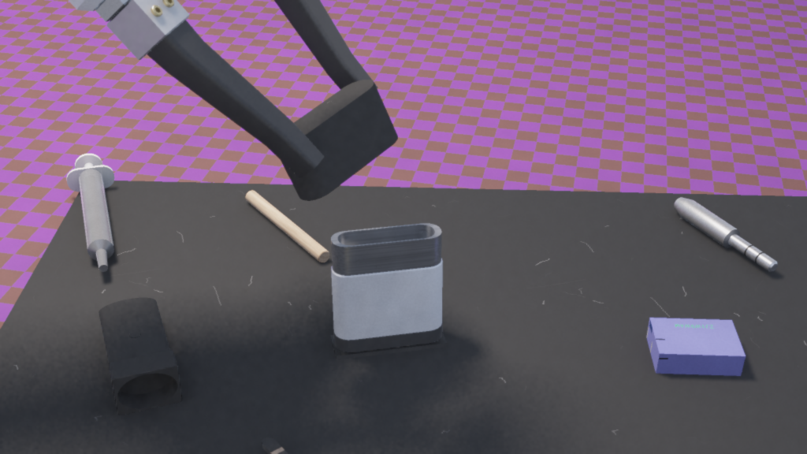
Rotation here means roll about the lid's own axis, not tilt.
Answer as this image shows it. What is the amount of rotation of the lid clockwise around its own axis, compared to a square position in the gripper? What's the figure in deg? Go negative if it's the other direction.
26
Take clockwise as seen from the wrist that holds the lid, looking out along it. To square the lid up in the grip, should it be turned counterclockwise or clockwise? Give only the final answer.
Counterclockwise
